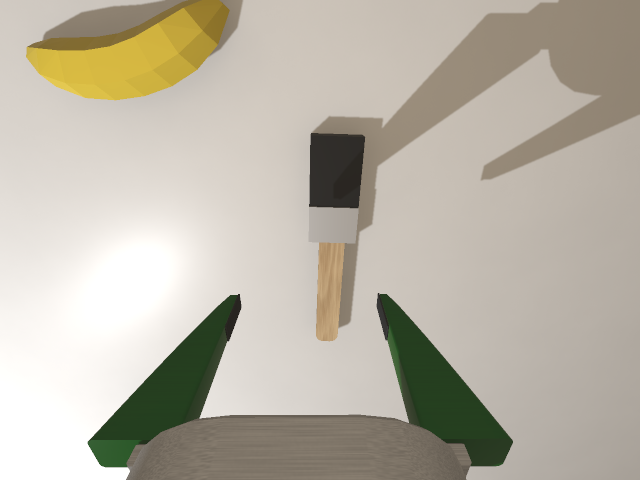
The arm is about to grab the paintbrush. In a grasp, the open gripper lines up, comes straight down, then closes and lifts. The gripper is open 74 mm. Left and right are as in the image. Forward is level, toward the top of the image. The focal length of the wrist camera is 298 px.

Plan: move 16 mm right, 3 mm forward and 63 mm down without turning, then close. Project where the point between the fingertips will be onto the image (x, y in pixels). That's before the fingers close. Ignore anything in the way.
(333, 242)

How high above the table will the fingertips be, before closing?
6 mm

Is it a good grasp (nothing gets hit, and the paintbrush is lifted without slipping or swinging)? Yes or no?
Yes

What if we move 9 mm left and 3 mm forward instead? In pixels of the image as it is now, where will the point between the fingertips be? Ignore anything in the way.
(292, 295)

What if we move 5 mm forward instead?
(308, 292)

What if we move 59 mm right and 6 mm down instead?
(414, 293)

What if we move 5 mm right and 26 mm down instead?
(319, 273)
